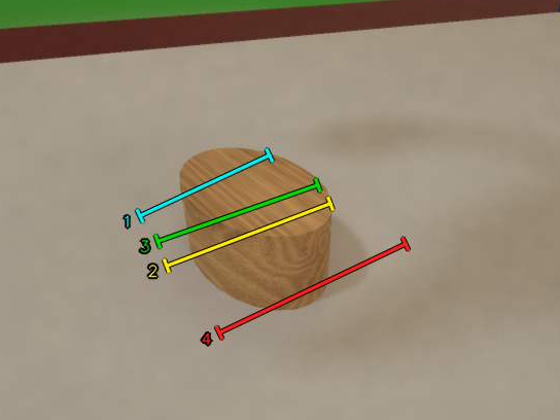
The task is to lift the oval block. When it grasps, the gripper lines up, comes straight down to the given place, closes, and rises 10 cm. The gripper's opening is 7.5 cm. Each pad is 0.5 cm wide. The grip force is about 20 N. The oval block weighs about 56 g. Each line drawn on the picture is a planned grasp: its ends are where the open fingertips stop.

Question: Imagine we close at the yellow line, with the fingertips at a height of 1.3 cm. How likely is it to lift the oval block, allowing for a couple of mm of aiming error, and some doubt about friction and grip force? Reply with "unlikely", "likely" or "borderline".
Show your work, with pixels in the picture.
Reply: Open fingertips: (166, 265) and (330, 203)
Way in: clear.
The fingers overlap it by 2.0 cm from their tips.
Width at the pads: 4.7 cm
Once gripped, the pads press on it head-on.
Weight: about 56 g
Center of mass: (253, 220), 0.3 cm horizontally from the middle of where it's gripped
The pads can hold that.
Answer: likely
